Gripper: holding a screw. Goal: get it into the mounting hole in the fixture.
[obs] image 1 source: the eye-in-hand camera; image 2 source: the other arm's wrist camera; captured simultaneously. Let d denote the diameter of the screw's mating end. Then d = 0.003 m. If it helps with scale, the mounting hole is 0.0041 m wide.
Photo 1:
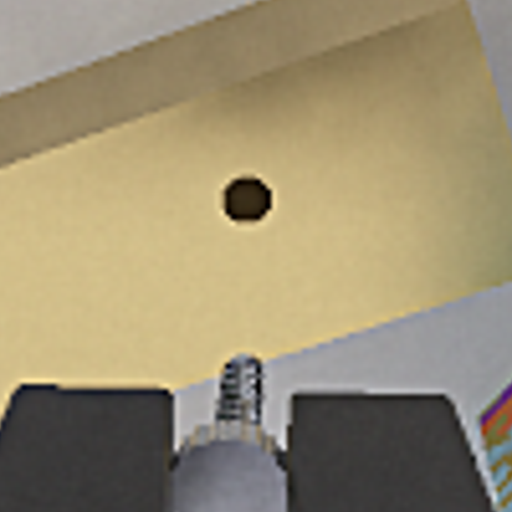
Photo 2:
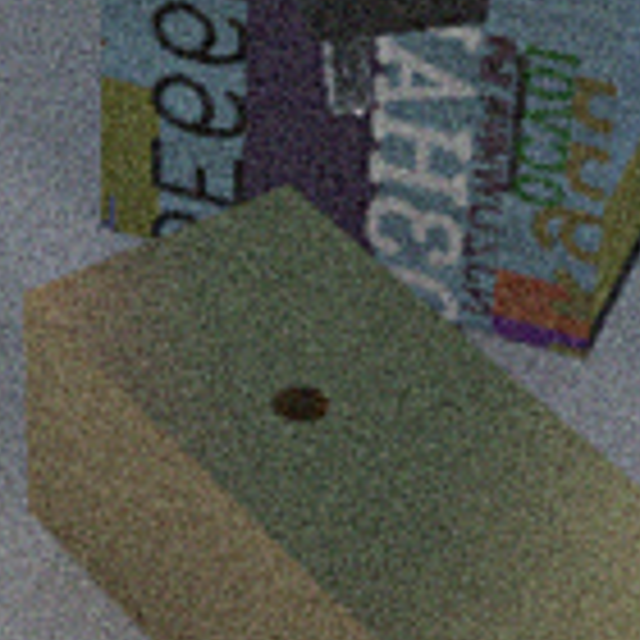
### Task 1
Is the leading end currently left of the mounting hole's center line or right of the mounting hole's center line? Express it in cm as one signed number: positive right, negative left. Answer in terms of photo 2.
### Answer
0.23
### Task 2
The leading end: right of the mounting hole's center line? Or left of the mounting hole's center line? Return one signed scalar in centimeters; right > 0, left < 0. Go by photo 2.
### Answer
0.23
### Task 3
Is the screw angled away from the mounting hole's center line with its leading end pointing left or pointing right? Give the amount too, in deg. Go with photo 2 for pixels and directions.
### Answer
right, 5°
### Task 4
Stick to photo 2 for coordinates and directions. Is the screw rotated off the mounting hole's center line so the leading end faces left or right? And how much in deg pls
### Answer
right, 5°
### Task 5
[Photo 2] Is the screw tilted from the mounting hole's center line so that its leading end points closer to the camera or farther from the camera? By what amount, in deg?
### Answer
farther, 4°
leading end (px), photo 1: (244, 373)
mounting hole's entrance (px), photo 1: (246, 200)
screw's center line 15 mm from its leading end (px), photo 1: (232, 464)
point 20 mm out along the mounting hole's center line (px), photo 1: (245, 305)
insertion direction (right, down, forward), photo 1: [0.07, -0.46, 0.89]
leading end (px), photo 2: (350, 101)
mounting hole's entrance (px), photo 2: (301, 404)
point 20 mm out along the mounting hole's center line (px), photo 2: (311, 175)
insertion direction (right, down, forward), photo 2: [-0.05, 0.81, 0.59]
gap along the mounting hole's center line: 2.57 cm
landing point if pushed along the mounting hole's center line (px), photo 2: (334, 399)
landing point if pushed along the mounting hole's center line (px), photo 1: (245, 227)
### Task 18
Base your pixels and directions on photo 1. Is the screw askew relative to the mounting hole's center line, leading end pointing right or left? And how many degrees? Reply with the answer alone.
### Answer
right, 3°
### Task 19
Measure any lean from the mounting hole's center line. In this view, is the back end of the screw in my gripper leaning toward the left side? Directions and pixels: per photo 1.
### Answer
Yes
